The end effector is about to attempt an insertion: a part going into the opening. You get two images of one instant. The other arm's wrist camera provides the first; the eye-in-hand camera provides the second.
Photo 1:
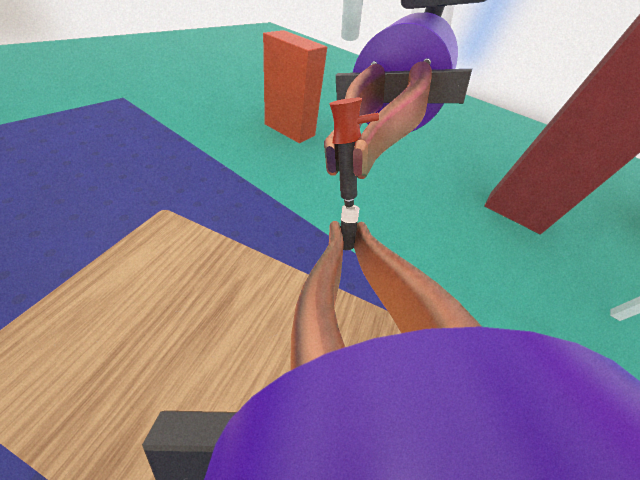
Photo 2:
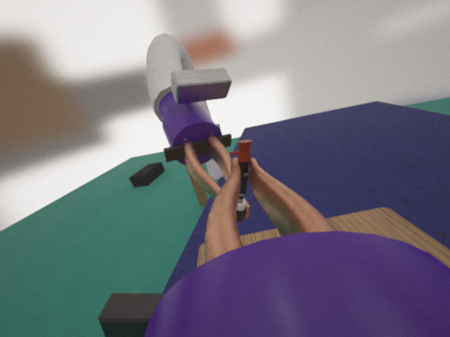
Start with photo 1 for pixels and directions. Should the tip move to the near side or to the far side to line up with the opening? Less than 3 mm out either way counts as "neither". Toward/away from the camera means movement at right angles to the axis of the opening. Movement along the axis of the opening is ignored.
neither

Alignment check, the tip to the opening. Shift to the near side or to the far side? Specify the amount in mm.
Far side, 1.5 mm

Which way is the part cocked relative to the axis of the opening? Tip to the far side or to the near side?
Far side

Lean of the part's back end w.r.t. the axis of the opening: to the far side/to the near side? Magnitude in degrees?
Near side, 16°
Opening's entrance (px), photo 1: (350, 207)
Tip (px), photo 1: (349, 204)
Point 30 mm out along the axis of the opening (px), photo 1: (357, 147)
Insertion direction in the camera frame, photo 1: [-0.04, 0.88, 0.48]
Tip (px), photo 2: (240, 198)
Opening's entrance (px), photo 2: (240, 201)
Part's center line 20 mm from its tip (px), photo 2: (242, 176)
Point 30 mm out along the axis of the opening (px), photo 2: (242, 174)
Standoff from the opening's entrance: 2.2 mm
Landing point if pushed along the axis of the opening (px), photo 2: (240, 199)
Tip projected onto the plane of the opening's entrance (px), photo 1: (348, 208)

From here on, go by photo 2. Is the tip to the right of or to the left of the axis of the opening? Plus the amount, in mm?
Right, 0.3 mm

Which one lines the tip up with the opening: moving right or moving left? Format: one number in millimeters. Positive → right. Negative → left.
-0.3

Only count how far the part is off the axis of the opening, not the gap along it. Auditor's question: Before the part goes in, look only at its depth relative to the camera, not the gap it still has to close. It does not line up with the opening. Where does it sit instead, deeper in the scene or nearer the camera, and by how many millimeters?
Deeper in the scene, 1.8 mm

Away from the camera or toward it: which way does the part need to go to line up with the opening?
toward

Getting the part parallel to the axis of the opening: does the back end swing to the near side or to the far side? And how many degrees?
Near side, 17°

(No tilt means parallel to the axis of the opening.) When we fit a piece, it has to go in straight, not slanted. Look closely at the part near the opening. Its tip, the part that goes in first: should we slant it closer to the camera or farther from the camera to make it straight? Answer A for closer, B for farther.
B
